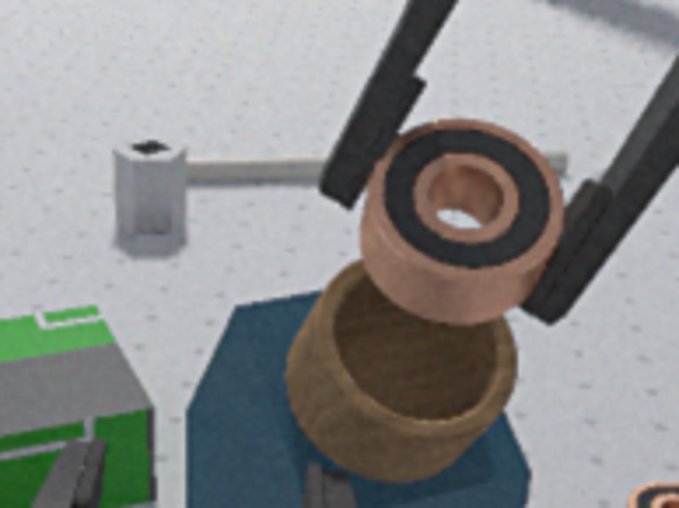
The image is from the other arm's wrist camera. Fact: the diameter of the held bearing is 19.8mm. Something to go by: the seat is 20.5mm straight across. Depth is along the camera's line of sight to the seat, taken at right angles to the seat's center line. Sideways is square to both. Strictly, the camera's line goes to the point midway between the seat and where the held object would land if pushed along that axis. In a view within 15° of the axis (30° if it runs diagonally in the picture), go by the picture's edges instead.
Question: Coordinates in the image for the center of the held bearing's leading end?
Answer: [451, 240]
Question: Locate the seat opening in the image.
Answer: [418, 340]
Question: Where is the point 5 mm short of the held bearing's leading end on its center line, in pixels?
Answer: [459, 216]
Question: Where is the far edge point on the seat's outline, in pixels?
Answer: [459, 284]
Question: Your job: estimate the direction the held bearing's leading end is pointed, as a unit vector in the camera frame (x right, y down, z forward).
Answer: [0.00, 0.48, 0.88]
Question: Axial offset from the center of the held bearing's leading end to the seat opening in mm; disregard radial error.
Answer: 19 mm
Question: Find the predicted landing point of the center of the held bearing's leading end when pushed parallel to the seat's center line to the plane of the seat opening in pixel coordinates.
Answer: [392, 325]
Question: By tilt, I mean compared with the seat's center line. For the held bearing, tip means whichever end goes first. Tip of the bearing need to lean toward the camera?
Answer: Yes
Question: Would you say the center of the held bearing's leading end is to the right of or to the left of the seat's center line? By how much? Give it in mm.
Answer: 4 mm left
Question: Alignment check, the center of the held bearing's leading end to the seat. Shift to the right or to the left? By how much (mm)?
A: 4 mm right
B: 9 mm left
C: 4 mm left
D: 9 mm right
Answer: A
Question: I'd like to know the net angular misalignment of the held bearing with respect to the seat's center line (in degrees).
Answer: 12
